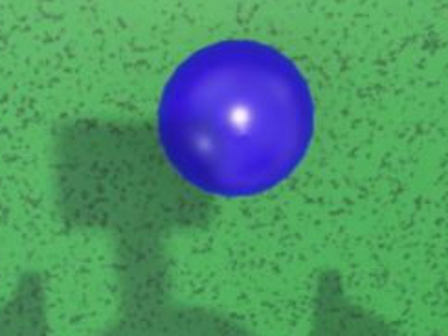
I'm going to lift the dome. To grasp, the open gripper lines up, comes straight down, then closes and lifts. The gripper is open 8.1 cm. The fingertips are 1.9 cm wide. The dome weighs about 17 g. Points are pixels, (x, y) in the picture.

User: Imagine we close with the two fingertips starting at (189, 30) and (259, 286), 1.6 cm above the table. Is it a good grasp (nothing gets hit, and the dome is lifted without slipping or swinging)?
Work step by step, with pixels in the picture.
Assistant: Way in: clear.
The fingers overlap it by 0.8 cm from their tips.
They meet a corner or a slope.
That's too steep for friction to hold.
Answer: No.
